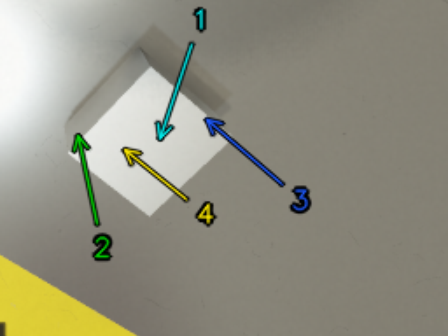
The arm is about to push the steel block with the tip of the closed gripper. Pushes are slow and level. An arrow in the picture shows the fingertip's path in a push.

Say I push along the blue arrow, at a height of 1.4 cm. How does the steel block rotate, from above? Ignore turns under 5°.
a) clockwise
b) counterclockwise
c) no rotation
b
